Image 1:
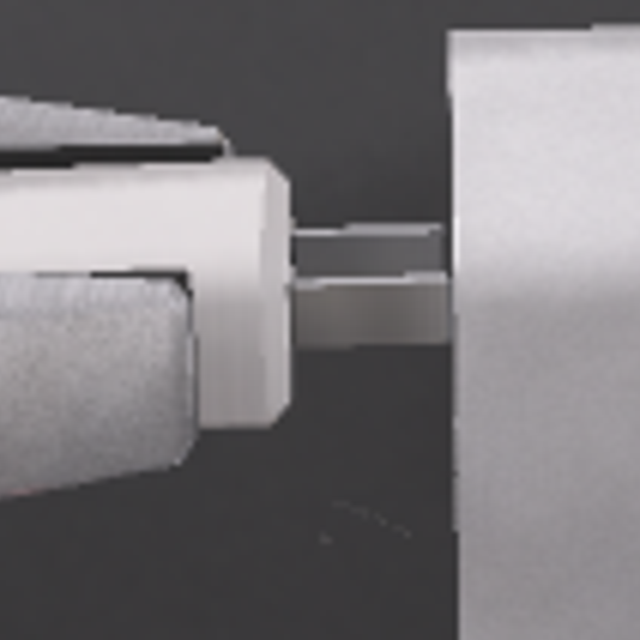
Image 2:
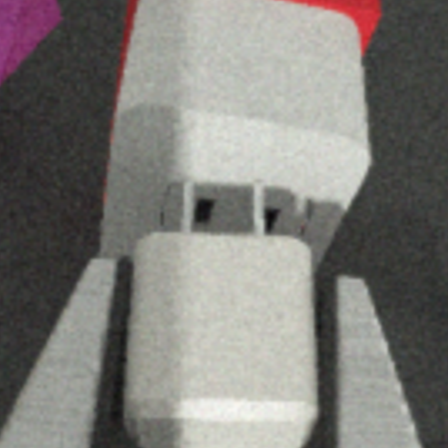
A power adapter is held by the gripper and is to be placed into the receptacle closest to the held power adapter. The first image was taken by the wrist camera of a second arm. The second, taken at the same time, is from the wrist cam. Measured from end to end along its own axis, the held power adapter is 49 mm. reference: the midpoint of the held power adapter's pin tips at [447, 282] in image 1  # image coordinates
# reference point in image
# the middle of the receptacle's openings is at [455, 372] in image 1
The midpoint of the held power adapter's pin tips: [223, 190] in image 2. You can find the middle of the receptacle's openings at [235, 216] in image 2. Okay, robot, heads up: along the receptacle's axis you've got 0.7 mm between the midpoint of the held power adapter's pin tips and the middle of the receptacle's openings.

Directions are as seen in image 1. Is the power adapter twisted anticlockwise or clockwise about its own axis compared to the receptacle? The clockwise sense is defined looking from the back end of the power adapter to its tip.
Anticlockwise
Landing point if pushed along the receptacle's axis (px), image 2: [223, 188]
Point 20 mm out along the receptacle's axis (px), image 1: [250, 376]
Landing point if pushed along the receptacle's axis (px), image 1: [454, 282]
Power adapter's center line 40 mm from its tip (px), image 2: [220, 383]
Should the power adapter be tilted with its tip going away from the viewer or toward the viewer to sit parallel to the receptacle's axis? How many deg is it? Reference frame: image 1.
Toward, 2°
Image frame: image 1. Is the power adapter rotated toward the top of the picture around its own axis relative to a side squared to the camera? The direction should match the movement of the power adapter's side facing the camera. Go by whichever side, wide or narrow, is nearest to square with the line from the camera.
No
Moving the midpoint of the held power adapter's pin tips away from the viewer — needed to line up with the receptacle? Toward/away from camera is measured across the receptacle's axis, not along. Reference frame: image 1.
Yes
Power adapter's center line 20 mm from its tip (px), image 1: [240, 289]
